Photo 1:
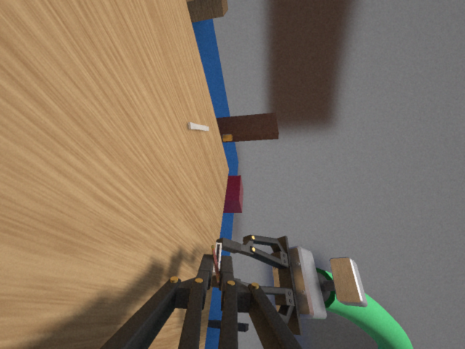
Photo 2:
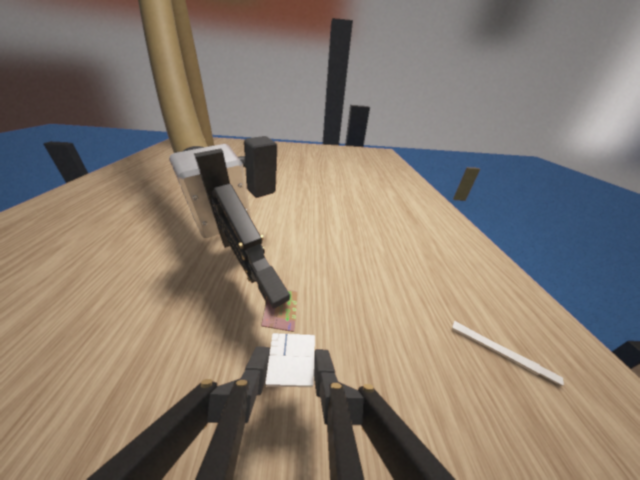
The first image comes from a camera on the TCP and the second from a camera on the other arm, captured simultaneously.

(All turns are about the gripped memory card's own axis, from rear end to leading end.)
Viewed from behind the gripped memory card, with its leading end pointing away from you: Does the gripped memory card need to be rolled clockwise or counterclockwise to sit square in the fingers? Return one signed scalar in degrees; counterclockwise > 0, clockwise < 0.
-19

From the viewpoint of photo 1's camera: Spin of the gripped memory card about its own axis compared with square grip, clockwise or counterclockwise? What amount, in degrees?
counterclockwise, 19°

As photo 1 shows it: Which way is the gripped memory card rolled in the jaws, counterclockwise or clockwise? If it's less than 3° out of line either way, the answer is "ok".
counterclockwise
